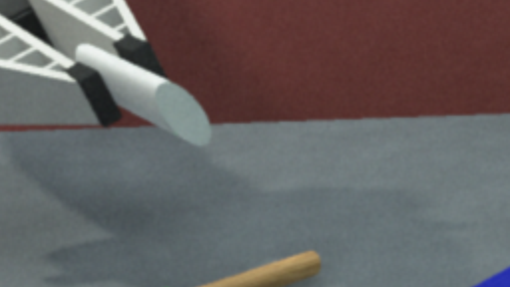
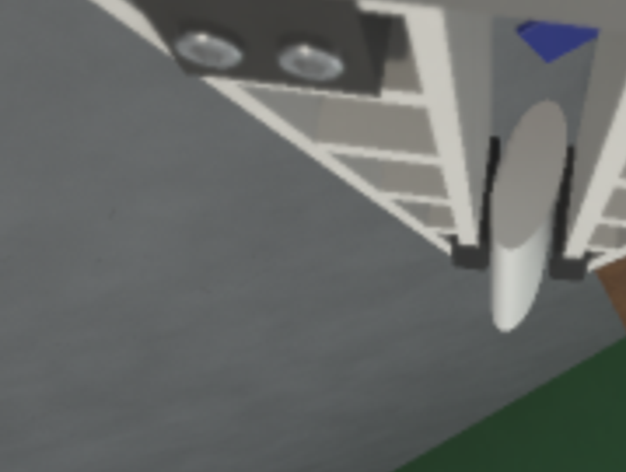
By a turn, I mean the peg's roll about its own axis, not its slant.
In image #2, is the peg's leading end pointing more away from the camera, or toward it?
Away
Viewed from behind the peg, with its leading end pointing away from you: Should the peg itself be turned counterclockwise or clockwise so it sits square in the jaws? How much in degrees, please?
Counterclockwise, 10°
